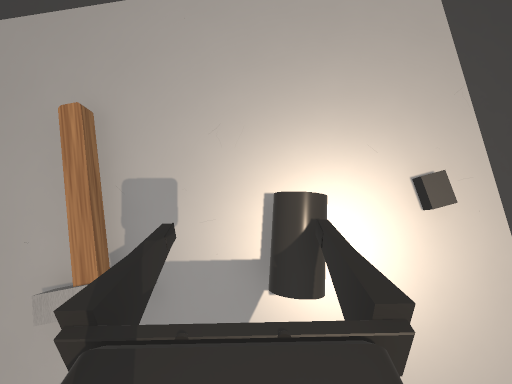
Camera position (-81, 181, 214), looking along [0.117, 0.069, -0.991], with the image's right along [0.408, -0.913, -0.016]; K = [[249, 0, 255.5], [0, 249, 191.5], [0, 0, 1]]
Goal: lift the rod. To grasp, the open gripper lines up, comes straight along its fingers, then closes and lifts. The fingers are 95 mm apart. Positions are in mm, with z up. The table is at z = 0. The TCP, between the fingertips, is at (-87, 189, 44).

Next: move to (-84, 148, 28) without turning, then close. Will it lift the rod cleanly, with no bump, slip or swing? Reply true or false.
true

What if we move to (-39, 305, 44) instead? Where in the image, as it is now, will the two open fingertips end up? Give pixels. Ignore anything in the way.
(63, 105) and (192, 101)

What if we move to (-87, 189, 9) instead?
(189, 229) and (306, 226)
